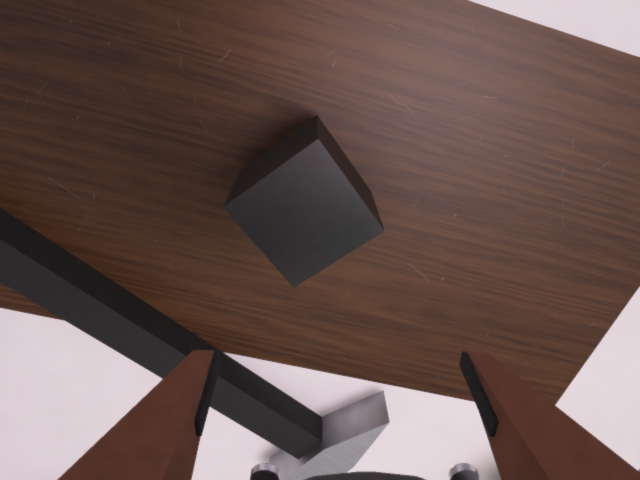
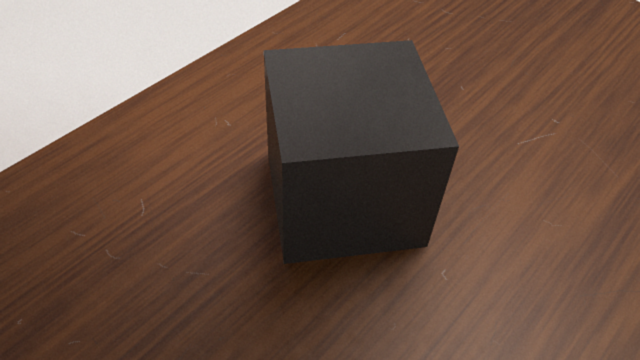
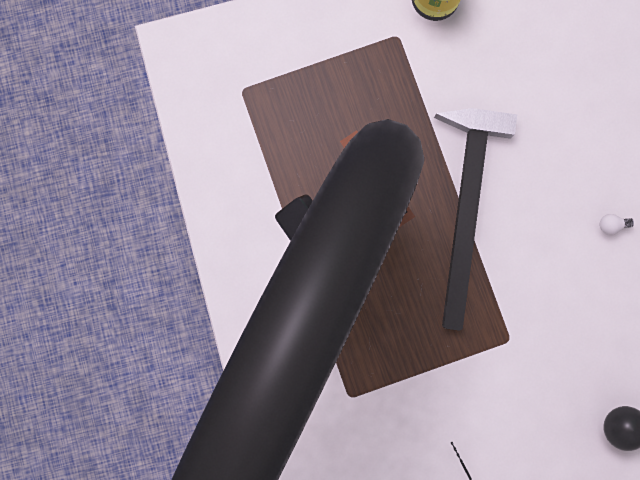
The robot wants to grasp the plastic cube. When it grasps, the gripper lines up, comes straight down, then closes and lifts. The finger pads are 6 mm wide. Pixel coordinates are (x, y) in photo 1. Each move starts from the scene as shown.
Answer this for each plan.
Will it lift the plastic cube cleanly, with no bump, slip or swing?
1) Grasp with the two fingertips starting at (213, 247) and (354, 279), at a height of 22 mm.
No
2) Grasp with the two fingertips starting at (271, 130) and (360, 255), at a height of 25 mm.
Yes
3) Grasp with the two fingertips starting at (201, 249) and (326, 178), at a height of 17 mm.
No
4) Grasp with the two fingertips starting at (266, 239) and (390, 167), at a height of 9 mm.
Yes
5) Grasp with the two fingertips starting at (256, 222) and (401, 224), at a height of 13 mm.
No
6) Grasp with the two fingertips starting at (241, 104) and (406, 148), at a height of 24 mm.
No
